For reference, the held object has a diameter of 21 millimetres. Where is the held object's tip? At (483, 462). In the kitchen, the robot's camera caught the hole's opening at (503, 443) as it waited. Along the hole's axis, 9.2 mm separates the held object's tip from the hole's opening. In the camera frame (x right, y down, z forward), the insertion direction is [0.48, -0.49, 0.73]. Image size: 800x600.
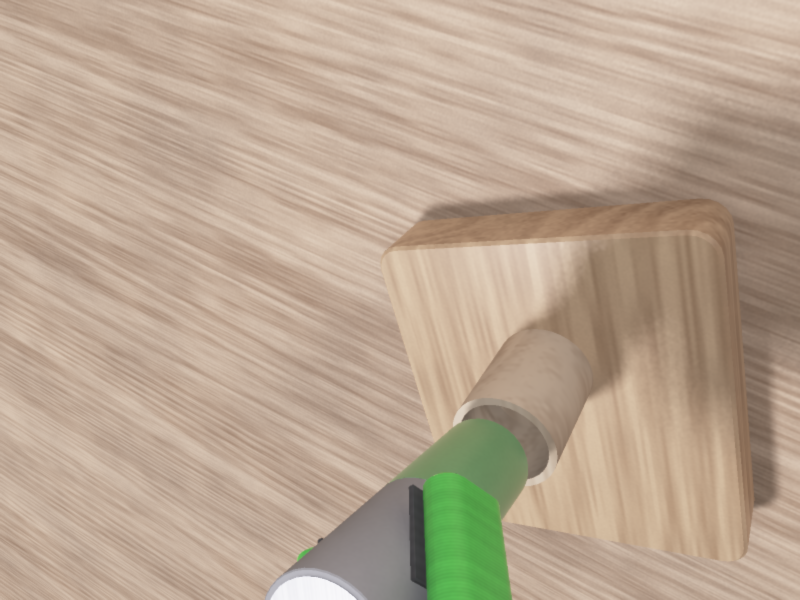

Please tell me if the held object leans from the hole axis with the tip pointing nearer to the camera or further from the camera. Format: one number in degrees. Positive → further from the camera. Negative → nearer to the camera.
+21.0

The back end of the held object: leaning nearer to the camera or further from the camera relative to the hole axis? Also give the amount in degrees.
Nearer, 21.0 degrees

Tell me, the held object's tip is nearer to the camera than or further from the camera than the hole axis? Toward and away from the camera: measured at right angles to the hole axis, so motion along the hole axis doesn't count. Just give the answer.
Nearer

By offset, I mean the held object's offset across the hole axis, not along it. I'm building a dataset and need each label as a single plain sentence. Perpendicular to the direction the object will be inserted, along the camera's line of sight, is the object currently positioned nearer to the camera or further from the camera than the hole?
It is positioned nearer to the camera.
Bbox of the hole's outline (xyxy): [460, 404, 549, 480]
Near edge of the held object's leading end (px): (505, 427)
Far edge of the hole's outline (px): (487, 470)
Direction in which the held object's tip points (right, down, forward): [0.43, -0.15, 0.89]
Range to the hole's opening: 17.0 cm
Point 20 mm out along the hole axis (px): (470, 501)
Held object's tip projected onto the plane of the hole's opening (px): (498, 437)
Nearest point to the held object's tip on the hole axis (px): (488, 468)
